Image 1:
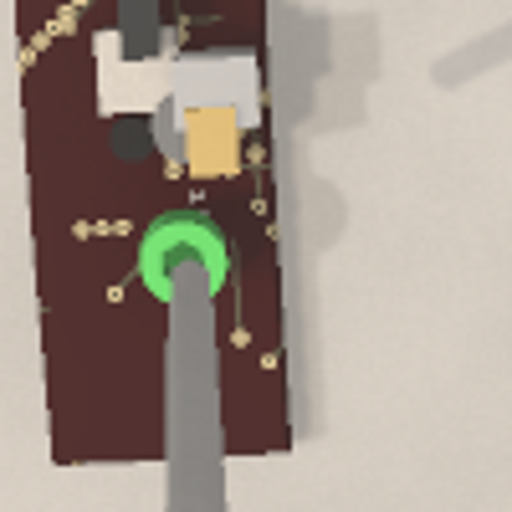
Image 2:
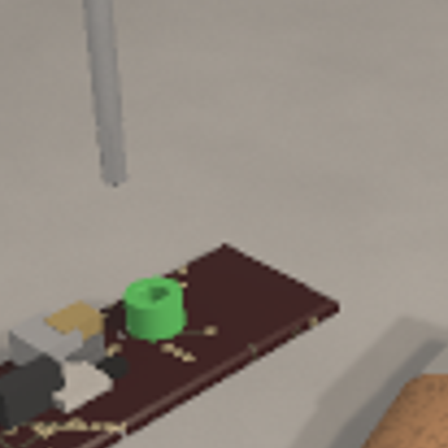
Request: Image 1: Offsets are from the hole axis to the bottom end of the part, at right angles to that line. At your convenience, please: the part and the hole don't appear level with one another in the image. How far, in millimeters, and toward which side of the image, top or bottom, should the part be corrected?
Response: Toward the bottom, 4.4 mm
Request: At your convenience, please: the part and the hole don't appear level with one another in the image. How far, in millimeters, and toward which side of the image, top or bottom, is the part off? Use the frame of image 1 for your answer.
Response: Toward the top, 4.4 mm
